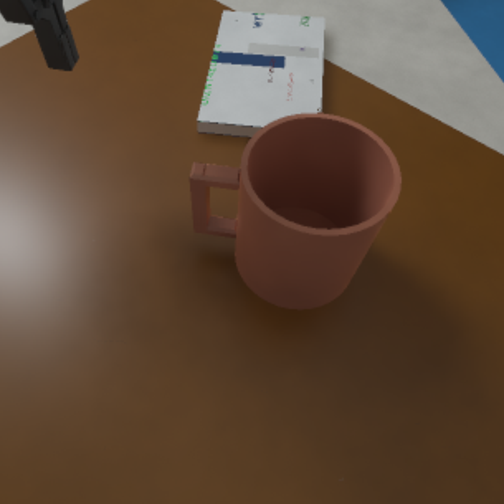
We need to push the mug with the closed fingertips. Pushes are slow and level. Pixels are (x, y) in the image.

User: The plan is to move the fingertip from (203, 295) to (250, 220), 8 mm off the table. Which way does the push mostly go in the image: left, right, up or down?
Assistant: up

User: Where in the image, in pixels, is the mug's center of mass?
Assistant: (293, 222)

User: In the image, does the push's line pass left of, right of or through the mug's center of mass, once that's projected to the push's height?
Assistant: Left of it

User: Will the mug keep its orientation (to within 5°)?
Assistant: No.
